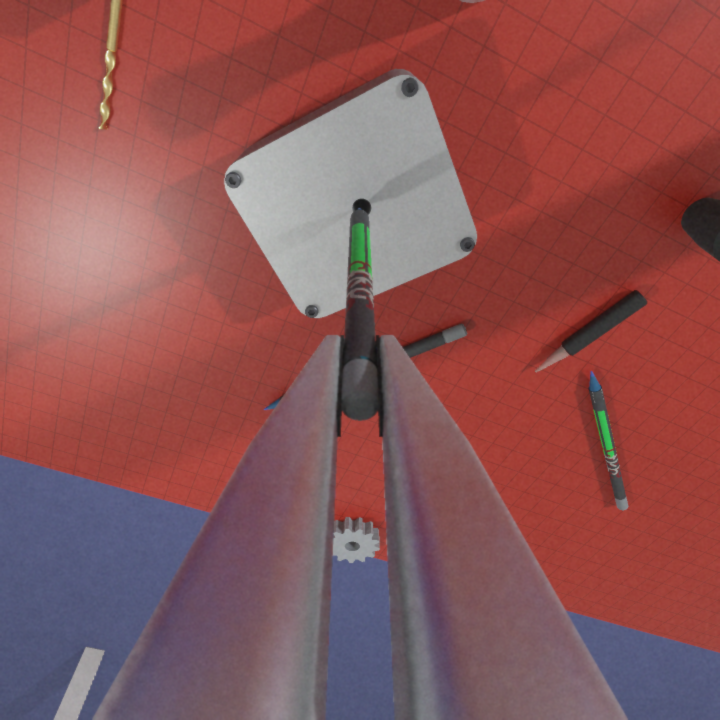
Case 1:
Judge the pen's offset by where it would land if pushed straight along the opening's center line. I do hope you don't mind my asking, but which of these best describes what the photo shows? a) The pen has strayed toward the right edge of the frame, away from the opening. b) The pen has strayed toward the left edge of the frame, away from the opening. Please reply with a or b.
b
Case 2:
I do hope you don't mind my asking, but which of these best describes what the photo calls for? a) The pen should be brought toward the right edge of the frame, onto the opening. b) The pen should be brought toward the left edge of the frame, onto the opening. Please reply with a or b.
a
